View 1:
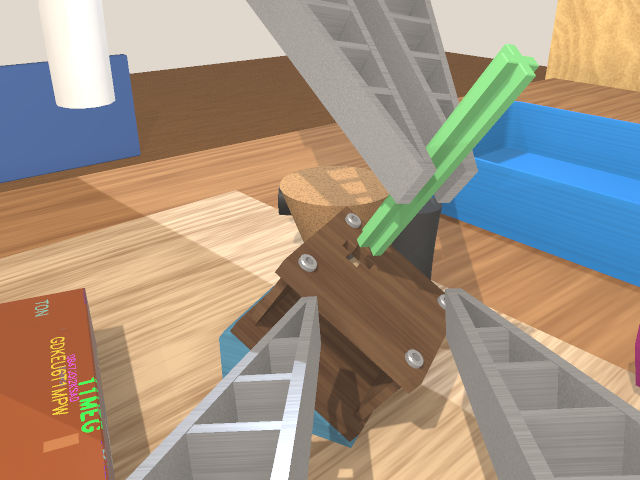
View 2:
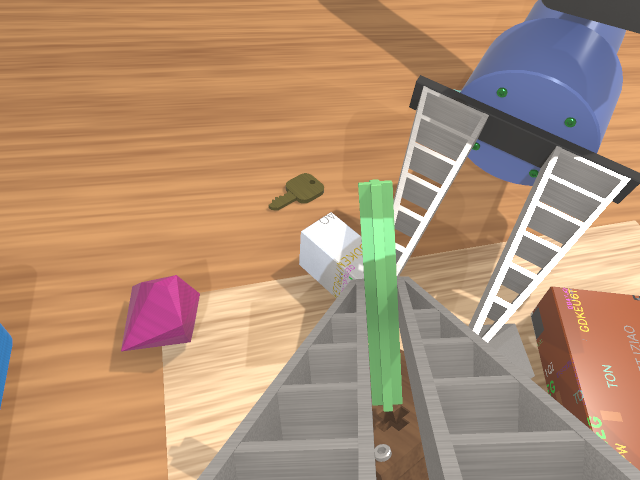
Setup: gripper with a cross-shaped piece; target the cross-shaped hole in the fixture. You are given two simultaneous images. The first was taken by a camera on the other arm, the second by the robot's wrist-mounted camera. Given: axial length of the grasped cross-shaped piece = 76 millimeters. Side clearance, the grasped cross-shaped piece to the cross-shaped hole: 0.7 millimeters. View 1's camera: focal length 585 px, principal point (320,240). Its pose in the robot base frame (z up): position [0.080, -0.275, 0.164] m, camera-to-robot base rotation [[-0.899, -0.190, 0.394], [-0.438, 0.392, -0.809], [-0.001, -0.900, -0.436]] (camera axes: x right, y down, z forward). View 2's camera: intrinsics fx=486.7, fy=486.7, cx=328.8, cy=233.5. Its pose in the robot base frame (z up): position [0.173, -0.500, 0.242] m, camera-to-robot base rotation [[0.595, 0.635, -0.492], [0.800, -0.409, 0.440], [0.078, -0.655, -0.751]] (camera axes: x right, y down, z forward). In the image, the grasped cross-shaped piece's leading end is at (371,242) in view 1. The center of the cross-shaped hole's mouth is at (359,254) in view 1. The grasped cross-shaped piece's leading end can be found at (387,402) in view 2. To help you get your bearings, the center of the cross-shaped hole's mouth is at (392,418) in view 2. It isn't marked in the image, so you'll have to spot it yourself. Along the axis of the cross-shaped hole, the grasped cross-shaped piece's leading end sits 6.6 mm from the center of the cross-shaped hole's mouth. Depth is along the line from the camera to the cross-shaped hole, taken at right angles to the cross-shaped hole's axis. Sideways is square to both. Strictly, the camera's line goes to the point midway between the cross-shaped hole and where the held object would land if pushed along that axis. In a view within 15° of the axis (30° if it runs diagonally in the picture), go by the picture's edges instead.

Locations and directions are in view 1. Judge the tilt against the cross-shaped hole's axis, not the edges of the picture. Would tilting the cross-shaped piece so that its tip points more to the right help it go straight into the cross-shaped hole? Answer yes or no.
no
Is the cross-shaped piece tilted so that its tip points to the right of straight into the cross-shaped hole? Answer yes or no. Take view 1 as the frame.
yes
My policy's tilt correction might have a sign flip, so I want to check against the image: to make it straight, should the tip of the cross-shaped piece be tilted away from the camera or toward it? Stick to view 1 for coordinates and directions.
The tip should be tilted toward the camera.
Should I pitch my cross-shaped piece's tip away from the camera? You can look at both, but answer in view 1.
No.
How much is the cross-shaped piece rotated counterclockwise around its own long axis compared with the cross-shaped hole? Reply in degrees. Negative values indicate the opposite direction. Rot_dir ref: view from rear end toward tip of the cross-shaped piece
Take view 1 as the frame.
-34
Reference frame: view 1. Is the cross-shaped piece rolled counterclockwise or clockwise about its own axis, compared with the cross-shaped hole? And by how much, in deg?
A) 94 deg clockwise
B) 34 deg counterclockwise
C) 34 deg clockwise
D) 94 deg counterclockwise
C
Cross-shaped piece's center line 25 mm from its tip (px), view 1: (409,195)
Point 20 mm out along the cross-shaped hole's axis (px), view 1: (394,214)
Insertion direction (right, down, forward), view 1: [-0.51, 0.64, 0.58]
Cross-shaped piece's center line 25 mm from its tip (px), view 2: (383,336)
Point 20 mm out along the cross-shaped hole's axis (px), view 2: (378,371)
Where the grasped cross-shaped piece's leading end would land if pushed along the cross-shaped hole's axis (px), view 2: (391,417)
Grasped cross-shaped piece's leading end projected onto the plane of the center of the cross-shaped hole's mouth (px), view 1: (360,255)
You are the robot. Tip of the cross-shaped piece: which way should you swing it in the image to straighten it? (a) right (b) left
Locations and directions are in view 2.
a
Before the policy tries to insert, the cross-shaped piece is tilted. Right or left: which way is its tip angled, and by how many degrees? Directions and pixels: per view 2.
Left, 12 degrees
